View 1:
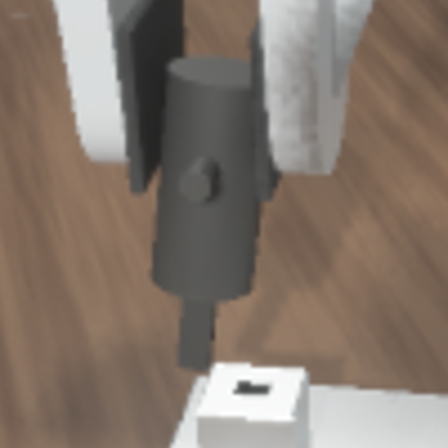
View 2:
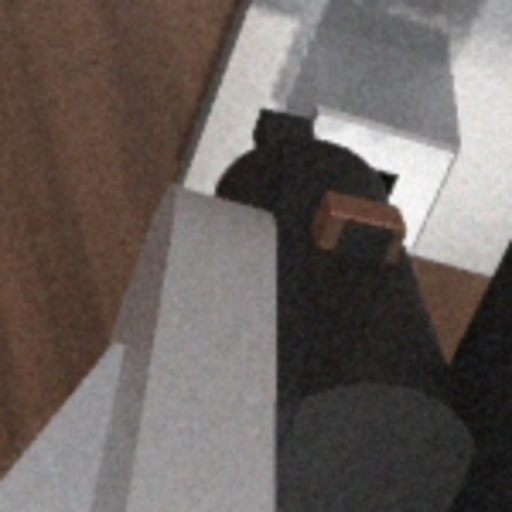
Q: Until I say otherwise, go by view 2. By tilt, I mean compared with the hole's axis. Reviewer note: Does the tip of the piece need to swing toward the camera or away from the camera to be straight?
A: The tip needs to swing 5° toward the camera.
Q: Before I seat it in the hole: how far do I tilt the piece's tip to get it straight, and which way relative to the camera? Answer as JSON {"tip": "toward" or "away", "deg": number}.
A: {"tip": "toward", "deg": 5}
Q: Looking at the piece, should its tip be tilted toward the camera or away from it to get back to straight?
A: toward
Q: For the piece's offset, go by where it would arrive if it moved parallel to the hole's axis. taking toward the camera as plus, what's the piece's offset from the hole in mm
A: +4.9 mm
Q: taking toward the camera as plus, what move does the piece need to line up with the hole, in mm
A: -4.9 mm
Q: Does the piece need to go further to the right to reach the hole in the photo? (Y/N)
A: Y
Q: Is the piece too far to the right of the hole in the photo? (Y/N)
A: N
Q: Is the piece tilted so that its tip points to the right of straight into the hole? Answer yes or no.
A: no
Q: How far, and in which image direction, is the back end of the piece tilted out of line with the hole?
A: 9° to the right
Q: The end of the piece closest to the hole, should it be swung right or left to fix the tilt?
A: It should be swung right.
